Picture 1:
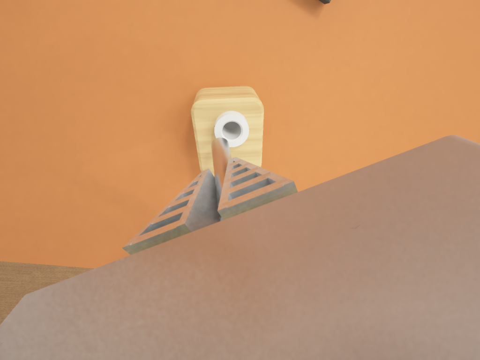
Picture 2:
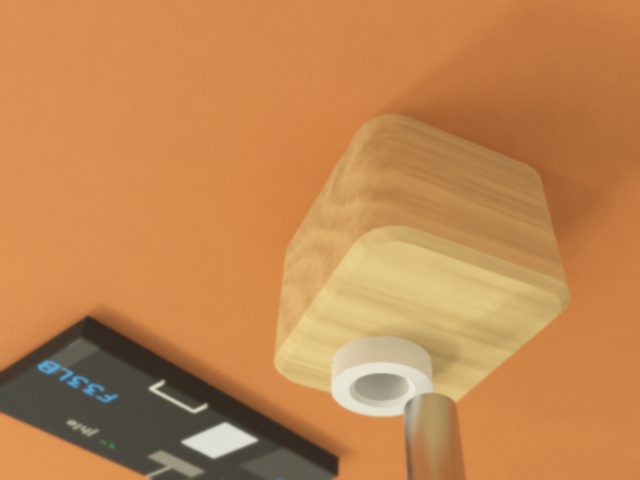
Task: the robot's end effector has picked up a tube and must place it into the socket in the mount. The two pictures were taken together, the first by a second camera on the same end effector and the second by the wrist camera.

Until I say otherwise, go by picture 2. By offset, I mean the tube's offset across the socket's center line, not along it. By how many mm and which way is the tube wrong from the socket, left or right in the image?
9.6 mm right
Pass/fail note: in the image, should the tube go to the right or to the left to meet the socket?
To the left
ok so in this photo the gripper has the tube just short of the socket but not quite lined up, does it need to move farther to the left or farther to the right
farther to the left
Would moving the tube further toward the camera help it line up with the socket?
No
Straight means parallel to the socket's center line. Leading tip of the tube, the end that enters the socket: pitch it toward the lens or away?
Toward the lens
